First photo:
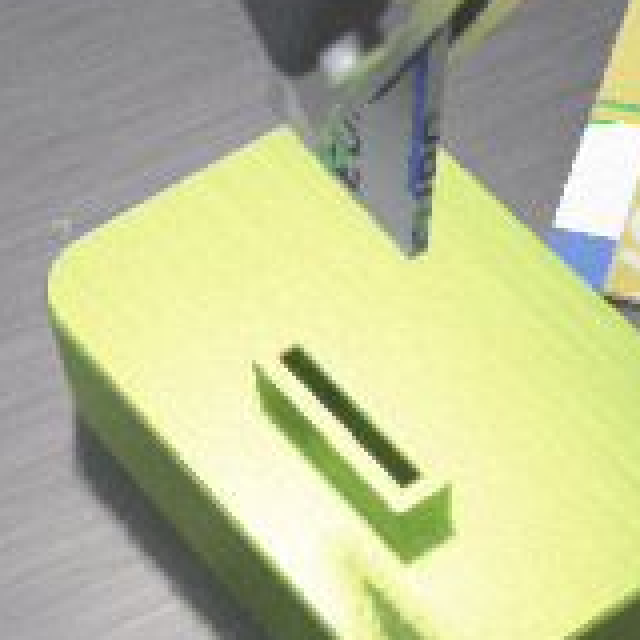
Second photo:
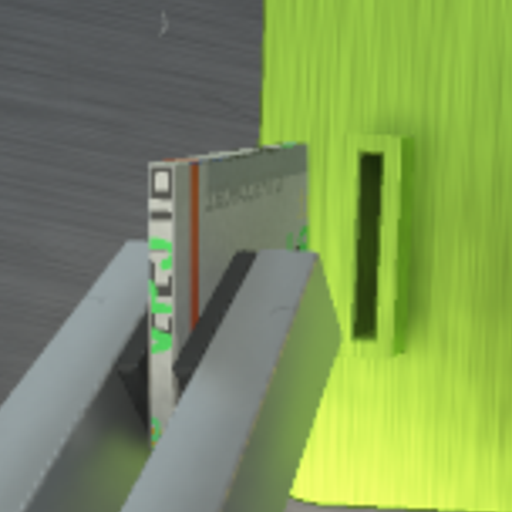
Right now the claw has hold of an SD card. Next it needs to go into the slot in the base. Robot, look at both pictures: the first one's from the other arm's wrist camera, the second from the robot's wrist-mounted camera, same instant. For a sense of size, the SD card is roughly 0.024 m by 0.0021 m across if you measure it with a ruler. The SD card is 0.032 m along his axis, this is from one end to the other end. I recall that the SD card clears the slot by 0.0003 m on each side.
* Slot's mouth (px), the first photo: [349, 414]
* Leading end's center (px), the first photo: [346, 180]
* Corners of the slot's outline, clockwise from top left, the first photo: [278, 355], [297, 344], [422, 475], [403, 487]
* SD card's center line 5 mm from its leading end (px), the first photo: [347, 136]
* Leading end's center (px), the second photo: [298, 253]
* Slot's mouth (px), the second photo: [367, 246]
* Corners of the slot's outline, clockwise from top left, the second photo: [360, 153], [381, 154], [373, 339], [352, 338]
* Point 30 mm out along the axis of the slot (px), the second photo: [271, 264]
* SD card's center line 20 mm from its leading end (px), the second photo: [222, 285]
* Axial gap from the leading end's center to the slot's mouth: 29.4 mm
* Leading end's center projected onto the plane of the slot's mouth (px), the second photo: [386, 237]
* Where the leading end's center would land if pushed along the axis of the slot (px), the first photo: [359, 396]
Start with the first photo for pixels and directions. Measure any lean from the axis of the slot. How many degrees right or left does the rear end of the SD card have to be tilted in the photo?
5° left.
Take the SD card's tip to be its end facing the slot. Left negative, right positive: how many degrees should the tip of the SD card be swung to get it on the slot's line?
5°
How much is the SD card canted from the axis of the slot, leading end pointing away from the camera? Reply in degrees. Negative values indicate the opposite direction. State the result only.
2
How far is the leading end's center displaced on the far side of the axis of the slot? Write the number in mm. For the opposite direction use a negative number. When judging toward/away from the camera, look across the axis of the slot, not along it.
2.6
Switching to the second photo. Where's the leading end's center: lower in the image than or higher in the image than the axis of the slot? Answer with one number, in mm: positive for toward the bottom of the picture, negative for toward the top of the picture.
-0.7
